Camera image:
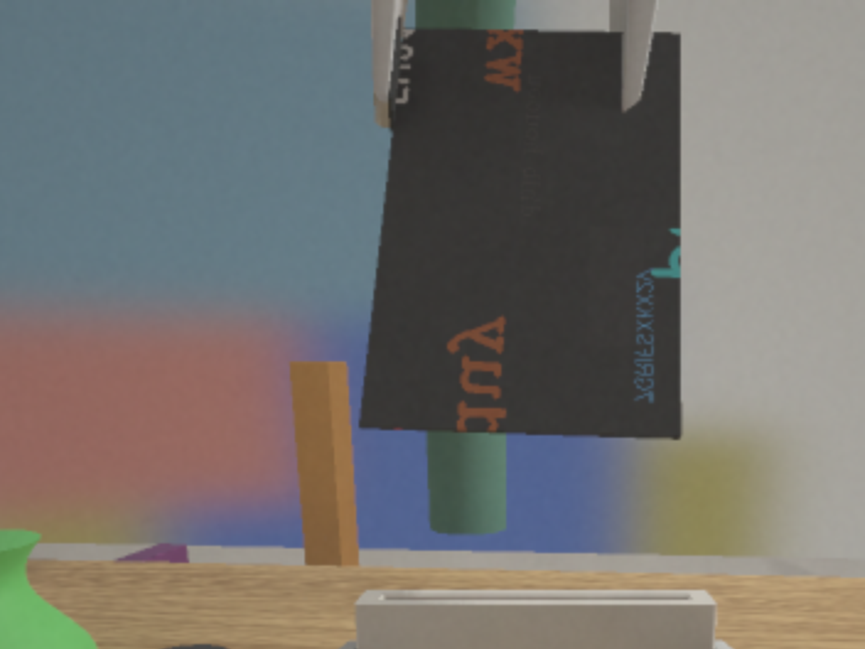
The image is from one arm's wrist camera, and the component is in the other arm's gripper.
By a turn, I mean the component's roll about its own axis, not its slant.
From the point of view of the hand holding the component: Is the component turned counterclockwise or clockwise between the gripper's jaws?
clockwise
